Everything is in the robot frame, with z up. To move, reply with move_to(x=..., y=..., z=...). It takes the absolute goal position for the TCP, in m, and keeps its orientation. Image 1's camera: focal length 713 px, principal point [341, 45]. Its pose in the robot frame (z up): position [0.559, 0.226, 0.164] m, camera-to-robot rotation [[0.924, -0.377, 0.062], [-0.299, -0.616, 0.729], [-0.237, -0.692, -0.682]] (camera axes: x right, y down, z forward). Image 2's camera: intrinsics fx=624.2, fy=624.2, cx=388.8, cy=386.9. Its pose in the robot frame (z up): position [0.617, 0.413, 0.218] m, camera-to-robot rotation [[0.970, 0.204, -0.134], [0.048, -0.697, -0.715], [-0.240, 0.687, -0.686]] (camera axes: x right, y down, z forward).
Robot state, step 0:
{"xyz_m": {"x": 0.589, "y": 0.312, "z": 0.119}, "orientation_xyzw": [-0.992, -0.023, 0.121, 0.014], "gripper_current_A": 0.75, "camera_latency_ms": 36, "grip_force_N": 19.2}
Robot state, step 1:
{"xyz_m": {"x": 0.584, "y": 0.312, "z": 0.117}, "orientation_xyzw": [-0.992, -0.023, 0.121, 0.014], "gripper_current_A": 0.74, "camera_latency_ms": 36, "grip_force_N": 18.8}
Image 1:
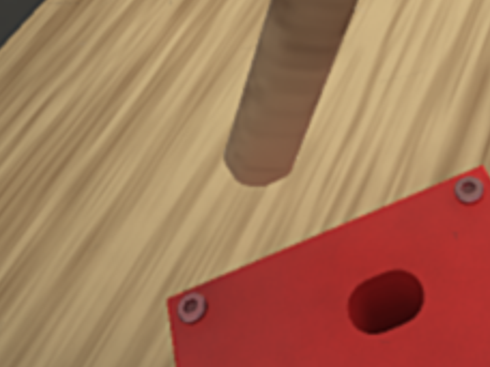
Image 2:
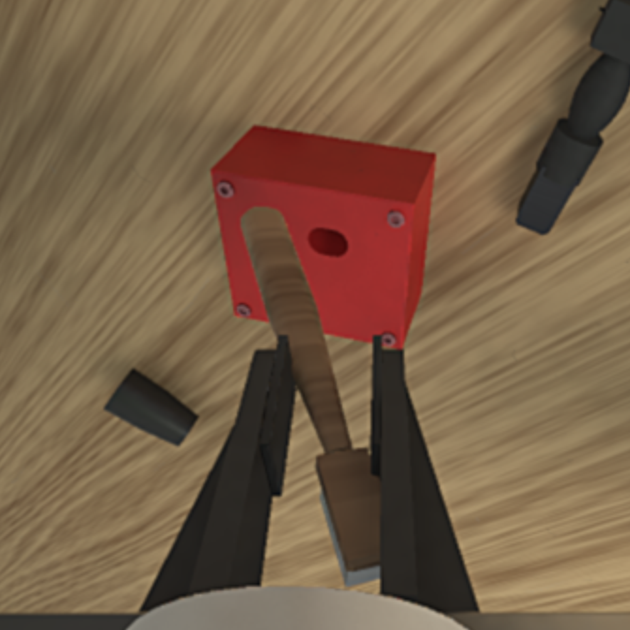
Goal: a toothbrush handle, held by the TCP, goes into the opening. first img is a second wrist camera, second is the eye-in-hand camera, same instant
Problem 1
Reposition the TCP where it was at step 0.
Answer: move_to(x=0.589, y=0.312, z=0.119)
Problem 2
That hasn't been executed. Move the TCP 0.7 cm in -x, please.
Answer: move_to(x=0.577, y=0.312, z=0.117)
